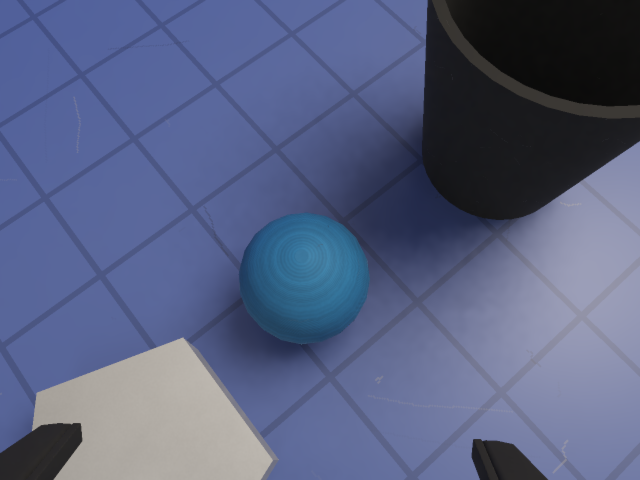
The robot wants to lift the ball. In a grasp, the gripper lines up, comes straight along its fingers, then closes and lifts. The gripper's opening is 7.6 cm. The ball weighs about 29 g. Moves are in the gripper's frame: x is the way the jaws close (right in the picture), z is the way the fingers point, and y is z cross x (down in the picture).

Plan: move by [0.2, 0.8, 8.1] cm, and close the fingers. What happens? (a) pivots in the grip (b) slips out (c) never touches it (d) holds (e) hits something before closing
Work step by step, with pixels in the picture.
Open fingertips: [195, 316] and [419, 324]
Their height above the table: 2.3 cm
Way in: clear.
The fingers overlap it by 1.1 cm from their tips.
They meet a corner or a slope.
That's too steep for friction to hold.
Answer: b
